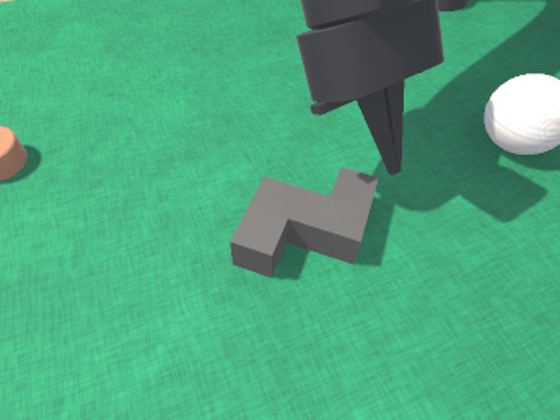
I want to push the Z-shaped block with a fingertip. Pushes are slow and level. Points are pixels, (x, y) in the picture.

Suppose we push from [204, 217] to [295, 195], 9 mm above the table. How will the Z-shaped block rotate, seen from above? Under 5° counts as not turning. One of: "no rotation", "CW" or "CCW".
CW
